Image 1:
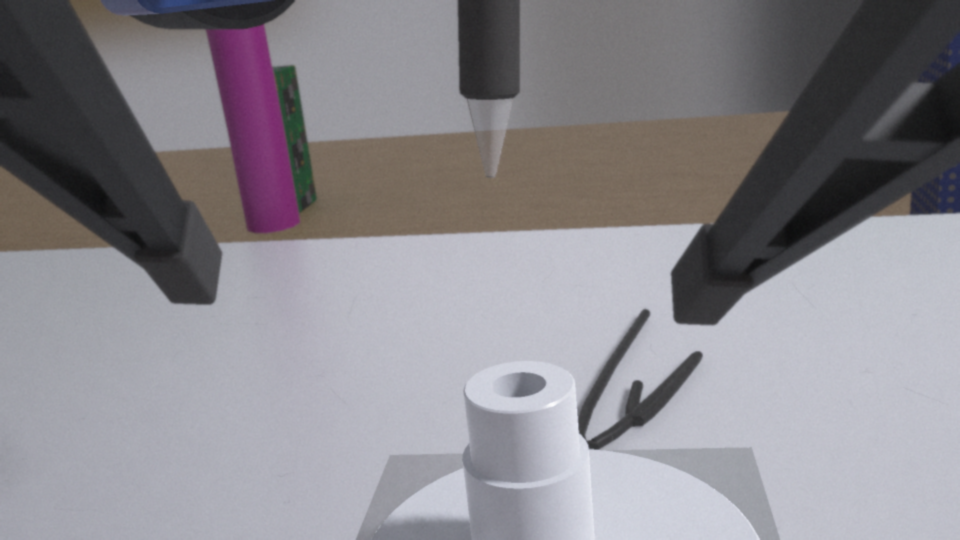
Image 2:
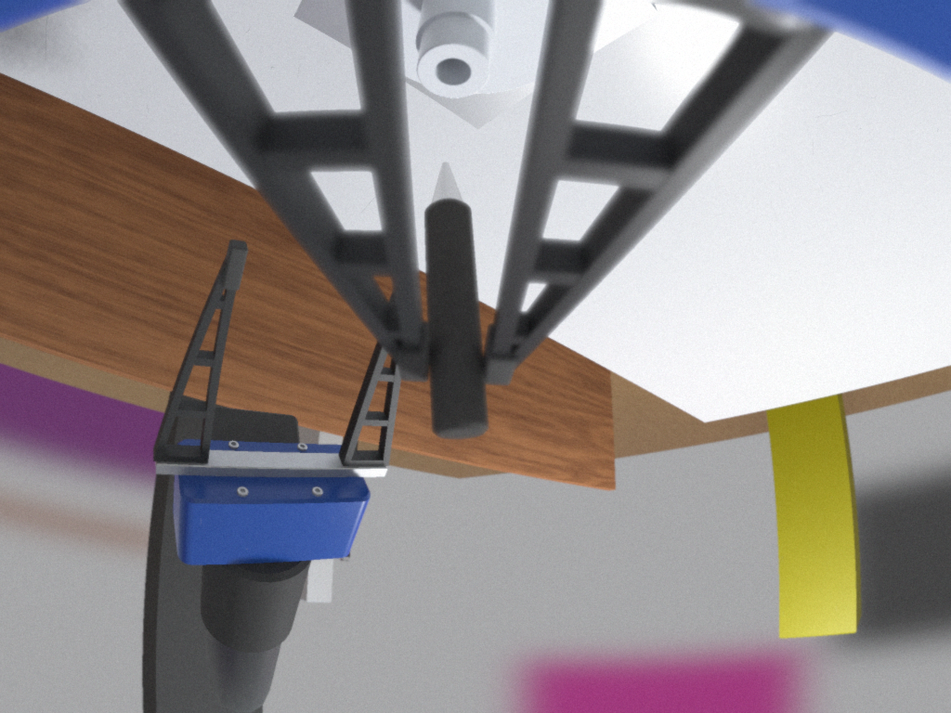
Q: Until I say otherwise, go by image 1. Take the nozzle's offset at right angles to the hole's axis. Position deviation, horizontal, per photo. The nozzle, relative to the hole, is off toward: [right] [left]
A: Left

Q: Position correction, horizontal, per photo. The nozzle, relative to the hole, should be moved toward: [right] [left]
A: Right

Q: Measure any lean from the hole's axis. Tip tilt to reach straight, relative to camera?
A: 3° away from the camera.

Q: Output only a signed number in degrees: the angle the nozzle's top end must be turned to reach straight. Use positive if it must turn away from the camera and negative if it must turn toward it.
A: -3

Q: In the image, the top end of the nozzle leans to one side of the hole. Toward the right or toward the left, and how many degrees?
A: Toward the right, 5°

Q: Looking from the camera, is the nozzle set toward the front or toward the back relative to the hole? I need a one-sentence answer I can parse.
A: It is set toward the back.

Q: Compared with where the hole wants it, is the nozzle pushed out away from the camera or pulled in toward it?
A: Pushed out
